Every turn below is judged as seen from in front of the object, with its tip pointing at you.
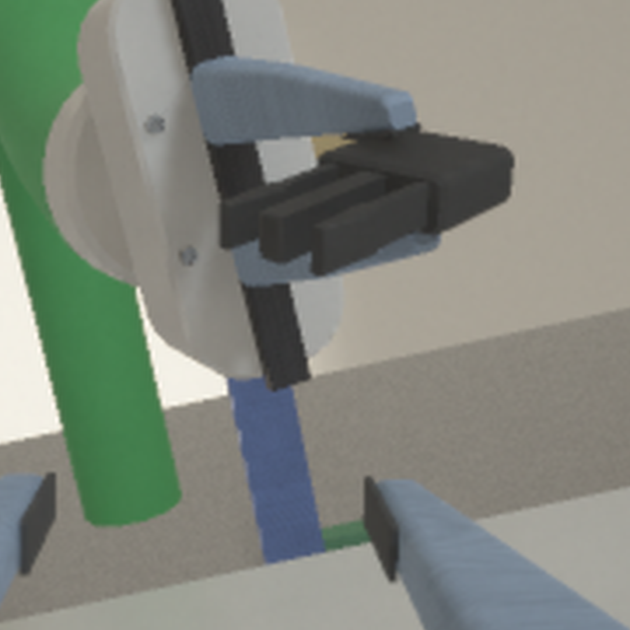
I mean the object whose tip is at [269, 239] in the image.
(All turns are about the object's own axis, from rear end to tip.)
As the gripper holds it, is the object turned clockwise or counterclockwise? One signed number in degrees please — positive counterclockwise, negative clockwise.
-17
